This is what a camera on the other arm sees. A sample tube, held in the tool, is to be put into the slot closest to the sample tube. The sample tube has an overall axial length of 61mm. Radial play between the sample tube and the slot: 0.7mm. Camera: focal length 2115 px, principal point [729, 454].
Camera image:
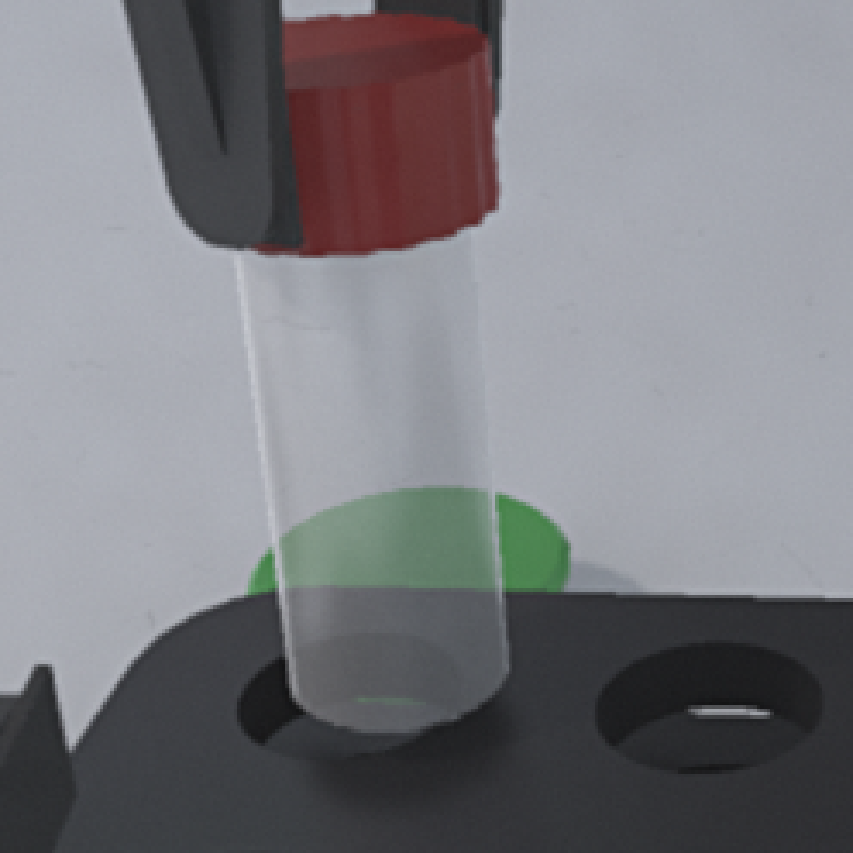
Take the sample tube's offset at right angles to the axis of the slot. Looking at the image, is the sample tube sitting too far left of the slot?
No
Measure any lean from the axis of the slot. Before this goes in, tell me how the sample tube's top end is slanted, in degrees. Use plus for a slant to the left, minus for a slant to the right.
-2°
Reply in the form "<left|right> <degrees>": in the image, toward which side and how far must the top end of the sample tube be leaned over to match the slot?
left 2
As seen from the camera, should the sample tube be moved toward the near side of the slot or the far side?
far
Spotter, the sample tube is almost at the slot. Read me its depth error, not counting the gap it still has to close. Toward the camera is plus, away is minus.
+4.4 mm
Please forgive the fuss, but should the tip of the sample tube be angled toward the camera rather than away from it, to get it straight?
No
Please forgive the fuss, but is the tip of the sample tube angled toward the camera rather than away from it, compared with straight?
Yes
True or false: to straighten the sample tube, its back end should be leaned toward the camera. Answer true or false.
true
